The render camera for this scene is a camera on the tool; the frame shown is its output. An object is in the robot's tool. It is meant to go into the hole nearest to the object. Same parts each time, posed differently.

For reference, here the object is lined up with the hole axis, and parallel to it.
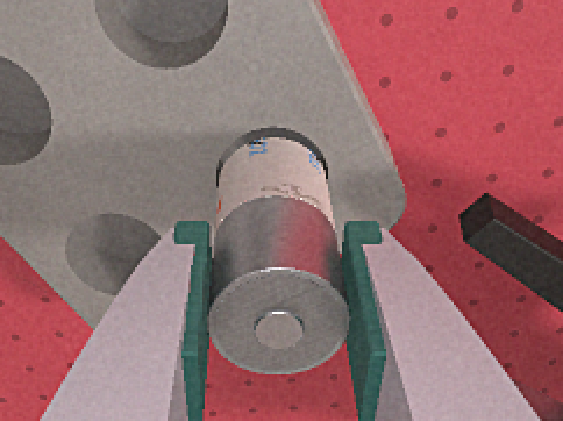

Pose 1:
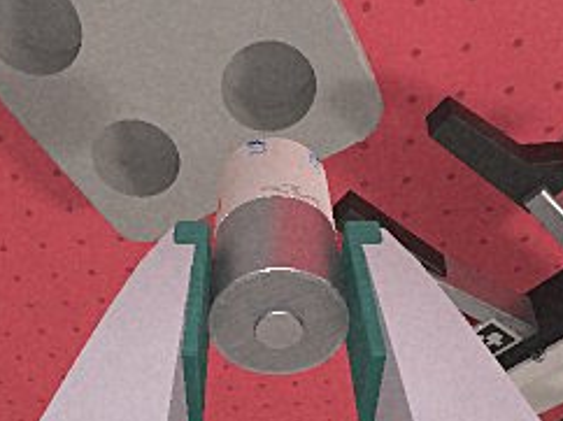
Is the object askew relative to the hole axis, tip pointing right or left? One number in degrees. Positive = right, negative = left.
0

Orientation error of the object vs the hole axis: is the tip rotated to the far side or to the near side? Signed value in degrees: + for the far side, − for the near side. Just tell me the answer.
3

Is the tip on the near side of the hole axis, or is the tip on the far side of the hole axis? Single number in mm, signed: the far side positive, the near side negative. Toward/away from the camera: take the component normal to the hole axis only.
5
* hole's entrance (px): x=268, y=88
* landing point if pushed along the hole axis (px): x=269, y=103
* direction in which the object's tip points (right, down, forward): [0.00, -0.63, 0.78]

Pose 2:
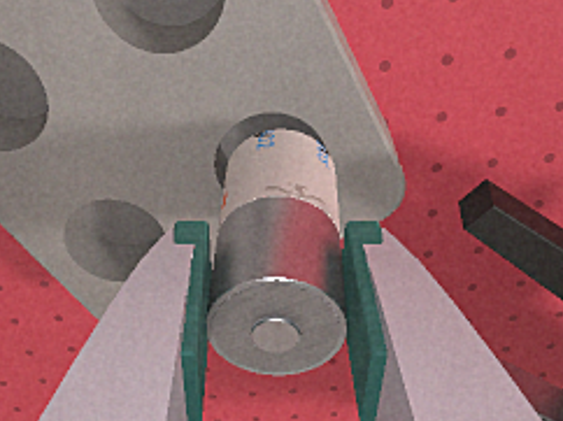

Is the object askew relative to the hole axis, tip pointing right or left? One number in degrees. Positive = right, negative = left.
3

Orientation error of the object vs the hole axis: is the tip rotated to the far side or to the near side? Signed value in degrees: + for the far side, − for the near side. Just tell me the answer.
-3

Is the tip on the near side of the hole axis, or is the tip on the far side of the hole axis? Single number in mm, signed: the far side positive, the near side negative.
1
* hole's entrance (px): x=270, y=165
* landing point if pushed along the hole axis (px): x=280, y=167
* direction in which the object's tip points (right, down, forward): [0.05, -0.69, 0.72]

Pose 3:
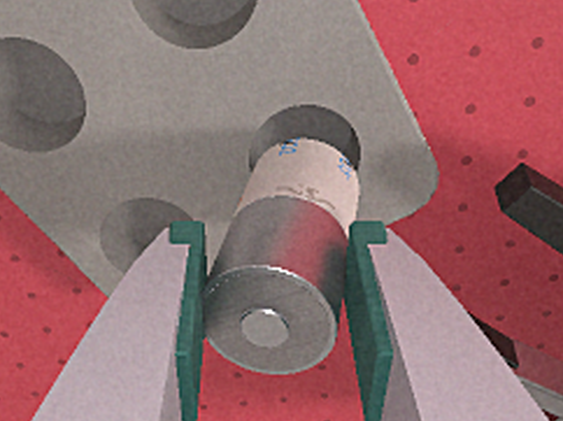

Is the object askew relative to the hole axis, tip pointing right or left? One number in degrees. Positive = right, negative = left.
12

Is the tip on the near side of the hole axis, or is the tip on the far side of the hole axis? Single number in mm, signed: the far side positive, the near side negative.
4
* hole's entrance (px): x=304, y=158
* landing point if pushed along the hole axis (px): x=302, y=172
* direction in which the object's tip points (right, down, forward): [0.20, -0.61, 0.76]
